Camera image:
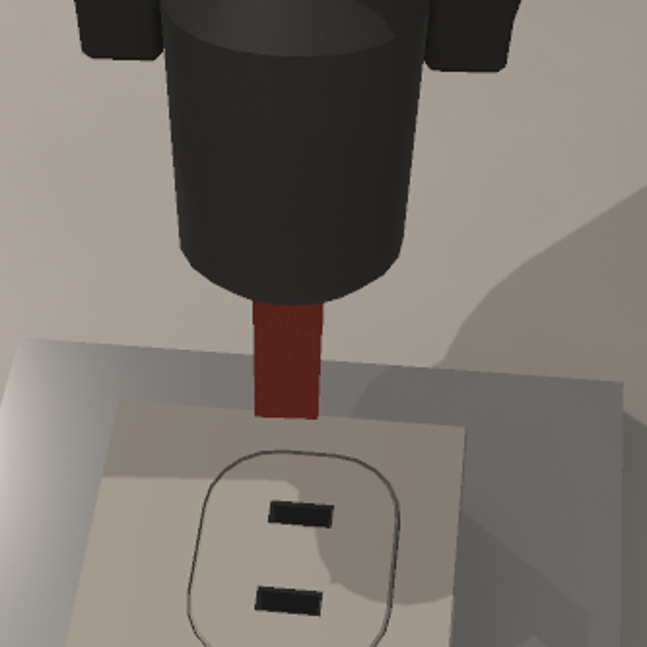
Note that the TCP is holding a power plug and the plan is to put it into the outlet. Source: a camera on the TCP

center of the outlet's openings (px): x=294, y=556
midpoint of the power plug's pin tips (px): x=289, y=372
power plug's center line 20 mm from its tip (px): x=292, y=193
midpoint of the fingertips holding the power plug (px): x=295, y=36
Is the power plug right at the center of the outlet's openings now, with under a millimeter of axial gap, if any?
no
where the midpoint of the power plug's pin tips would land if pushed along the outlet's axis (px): x=298, y=526
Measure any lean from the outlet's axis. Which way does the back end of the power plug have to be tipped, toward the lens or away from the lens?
Toward the lens
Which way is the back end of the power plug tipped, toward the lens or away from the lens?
Away from the lens
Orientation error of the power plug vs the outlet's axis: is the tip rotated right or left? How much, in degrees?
3.2 degrees left
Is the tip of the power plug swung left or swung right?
It's swung left.
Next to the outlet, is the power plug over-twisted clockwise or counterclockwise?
counterclockwise
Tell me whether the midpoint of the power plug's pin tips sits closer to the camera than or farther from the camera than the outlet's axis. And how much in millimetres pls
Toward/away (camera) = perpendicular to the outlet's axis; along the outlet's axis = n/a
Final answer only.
4.4 mm farther
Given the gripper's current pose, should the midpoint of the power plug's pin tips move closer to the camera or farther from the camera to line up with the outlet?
closer
